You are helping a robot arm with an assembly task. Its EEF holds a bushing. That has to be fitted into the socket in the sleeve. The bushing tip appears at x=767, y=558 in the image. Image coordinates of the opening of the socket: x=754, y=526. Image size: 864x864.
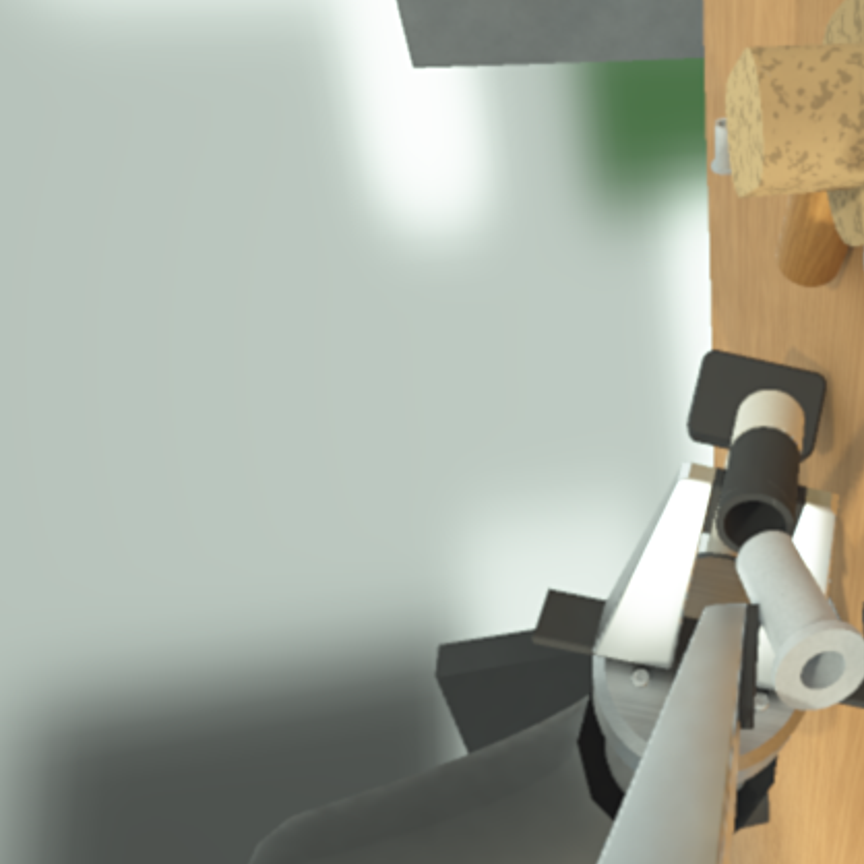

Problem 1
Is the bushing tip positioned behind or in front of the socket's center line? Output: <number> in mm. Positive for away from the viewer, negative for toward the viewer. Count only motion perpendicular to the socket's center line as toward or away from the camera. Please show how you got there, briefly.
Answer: Leading end at x=767, y=558, socket at x=754, y=526
Gap along the axis ≈ 7.5 mm
Pushed straight in, it lands at x=770, y=531
Its miss has a component of 3.2 px away from the viewer
Scale that way ≈ 4.33 px/mm
Offset = 3.2 / 4.33 = 0.7 mm
=> +0.7
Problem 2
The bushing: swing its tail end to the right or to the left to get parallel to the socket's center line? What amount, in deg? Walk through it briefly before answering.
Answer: Leading end at x=767, y=558
20 mm back along its center line: x=804, y=632
If it were straight, that would be at x=757, y=641
The difference has a component of 45.8 px to the right
At about 6.34 px/mm, that's 45.8 / 6.34 = 7.2 mm
Its tail end leans asin(7.2 / 20) = 21° that way, so its leading end points to the left
=> Left, 21°
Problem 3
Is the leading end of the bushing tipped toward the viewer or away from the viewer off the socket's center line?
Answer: Away
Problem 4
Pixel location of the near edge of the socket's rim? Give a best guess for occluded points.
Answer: x=758, y=500
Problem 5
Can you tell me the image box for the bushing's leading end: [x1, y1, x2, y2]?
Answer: [736, 531, 797, 584]
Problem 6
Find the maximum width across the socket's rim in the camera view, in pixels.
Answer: 64 px
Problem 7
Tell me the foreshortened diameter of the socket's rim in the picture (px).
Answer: 51 px
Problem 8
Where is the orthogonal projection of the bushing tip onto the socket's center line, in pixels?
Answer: x=750, y=552
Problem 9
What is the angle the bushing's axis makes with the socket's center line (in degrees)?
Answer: 22°
